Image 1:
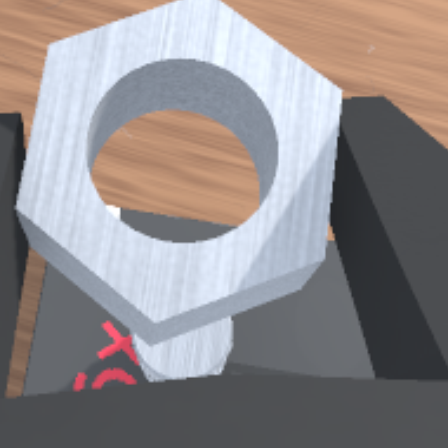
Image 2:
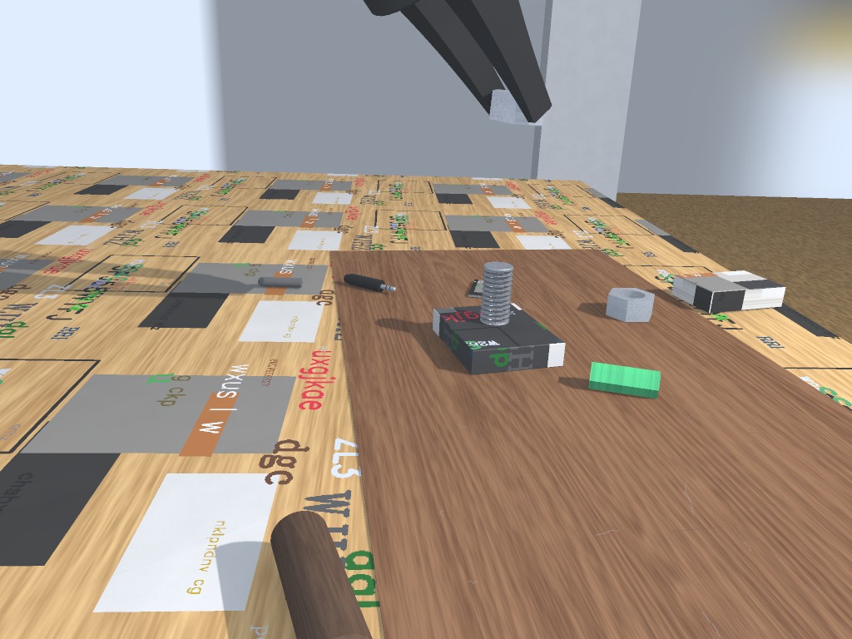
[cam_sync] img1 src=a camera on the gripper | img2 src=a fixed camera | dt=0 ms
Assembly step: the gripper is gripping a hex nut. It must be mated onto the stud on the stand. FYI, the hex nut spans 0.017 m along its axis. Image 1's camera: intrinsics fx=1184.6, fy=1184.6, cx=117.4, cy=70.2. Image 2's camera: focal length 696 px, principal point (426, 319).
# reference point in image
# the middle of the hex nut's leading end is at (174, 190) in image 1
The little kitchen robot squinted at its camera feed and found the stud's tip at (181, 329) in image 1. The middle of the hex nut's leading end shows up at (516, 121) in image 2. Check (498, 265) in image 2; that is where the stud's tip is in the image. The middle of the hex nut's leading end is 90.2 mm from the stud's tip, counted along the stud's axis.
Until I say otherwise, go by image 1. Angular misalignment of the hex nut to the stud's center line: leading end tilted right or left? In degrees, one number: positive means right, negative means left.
-3

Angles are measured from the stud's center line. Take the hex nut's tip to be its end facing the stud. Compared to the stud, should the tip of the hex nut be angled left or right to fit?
Right.

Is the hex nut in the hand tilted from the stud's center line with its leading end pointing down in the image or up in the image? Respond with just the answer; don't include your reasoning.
down

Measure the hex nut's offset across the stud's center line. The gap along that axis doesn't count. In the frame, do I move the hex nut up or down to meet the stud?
down

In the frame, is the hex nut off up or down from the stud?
up
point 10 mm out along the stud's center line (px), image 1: (181, 323)
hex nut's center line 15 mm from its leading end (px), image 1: (181, 153)
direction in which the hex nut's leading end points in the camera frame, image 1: [0.00, 0.36, 0.93]
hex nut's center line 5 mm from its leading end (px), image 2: (518, 113)
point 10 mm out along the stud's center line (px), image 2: (499, 250)
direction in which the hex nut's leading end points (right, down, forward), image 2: [-0.09, 0.92, 0.37]
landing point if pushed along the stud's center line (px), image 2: (505, 264)
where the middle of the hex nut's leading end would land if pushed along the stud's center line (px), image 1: (176, 296)

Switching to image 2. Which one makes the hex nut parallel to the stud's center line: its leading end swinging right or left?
right

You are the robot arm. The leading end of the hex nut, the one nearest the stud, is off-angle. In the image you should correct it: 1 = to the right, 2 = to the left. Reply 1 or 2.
1
